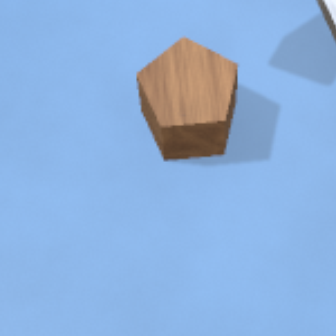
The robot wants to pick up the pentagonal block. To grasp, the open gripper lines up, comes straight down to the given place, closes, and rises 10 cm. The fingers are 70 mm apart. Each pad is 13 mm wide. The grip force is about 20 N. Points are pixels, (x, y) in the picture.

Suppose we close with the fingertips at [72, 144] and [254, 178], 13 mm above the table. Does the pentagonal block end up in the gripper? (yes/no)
no
